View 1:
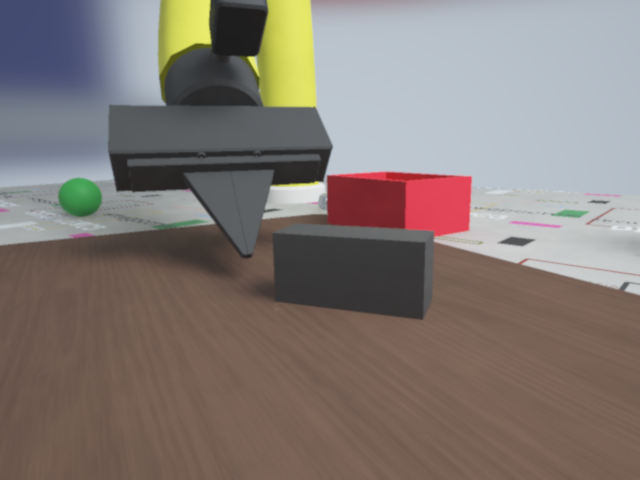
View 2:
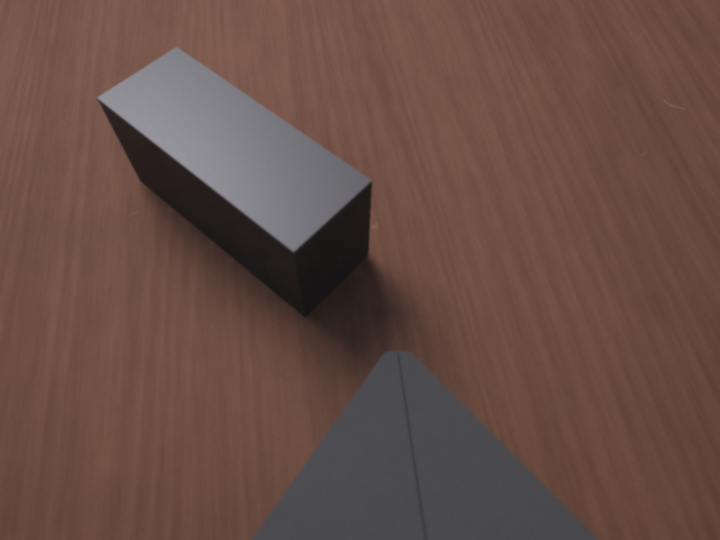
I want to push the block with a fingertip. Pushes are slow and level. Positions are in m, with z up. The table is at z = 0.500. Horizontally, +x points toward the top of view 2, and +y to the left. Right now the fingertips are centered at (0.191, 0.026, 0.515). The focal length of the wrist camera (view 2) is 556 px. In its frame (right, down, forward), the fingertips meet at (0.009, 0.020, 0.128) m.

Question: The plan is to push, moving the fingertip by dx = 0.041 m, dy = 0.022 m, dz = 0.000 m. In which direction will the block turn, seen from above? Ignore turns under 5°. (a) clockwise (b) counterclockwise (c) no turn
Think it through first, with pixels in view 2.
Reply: The push goes from (397, 358) to (309, 211).
In view 2, it goes mostly up.
The center of mass is at (240, 181). Projected to the push's height, it's at (241, 186).
The push's line passes right of the center of mass.
Pushing up, right of the center of mass, turns it counterclockwise.
Answer: b
